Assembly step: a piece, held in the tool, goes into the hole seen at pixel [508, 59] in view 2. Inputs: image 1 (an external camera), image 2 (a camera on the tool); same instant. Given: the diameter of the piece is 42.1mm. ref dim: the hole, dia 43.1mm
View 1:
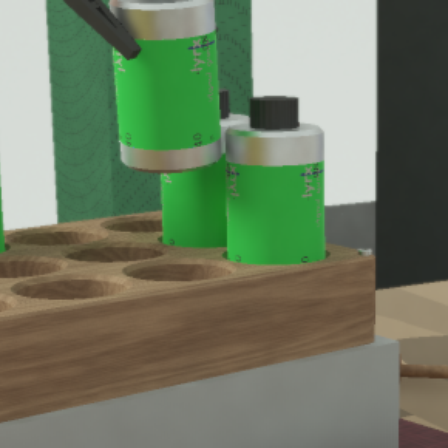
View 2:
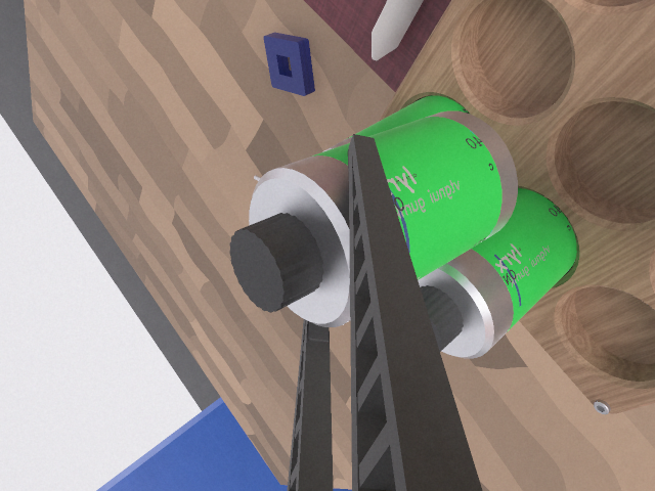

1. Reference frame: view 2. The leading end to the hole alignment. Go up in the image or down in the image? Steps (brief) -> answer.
Leading end at (461,176), hole at (508,59)
Gap along the axis ≈ 41.3 mm
Pushed straight in, it lands at (529,128)
Its miss has a component of 70.0 px down in the image
Scale that way ≈ 2.87 px/mm
Offset = 70.0 / 2.87 = 24.4 mm
Answer: up
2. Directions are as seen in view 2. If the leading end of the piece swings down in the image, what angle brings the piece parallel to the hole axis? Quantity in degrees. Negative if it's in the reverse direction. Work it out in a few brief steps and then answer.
Leading end at (461,176)
50 mm back along its center line: (348,228)
If it were straight, that would be at (351,251)
The difference has a component of 21.9 px up in the image
At about 3.73 px/mm, that's 21.9 / 3.73 = 5.9 mm
Its rear end leans asin(5.9 / 50) = 7° that way, so its leading end points down in the image
Answer: -7
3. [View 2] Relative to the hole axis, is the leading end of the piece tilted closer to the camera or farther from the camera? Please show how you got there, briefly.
Leading end at (461,176)
50 mm back along its center line: (348,228)
If it were straight, that would be at (351,251)
The difference has a component of 7.6 px closer to the camera
At about 2.08 px/mm, that's 7.6 / 2.08 = 3.7 mm
Its rear end leans asin(3.7 / 50) = 4° that way, so its leading end points farther from the camera
Answer: farther
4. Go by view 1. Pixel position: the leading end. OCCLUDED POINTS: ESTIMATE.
(172,161)
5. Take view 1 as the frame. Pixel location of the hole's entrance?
(179,269)
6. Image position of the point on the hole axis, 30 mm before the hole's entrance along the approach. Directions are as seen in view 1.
(177,197)
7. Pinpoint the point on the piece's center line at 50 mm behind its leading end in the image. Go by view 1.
(164,41)
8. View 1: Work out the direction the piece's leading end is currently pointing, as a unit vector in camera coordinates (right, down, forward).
[0.02, 0.92, 0.40]
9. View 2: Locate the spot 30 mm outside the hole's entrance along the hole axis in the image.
(456,88)
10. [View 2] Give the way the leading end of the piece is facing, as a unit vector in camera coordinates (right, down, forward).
[0.73, -0.35, 0.58]
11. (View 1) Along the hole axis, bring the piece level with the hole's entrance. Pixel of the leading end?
(175,257)
